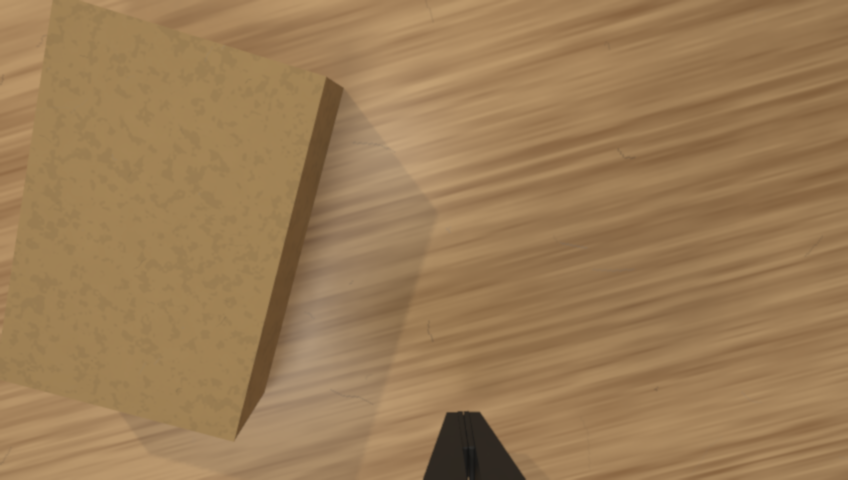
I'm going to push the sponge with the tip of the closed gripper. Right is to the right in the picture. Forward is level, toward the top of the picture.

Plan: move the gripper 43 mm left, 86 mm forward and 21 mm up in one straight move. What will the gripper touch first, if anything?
Nothing

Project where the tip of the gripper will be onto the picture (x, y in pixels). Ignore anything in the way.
(265, 94)
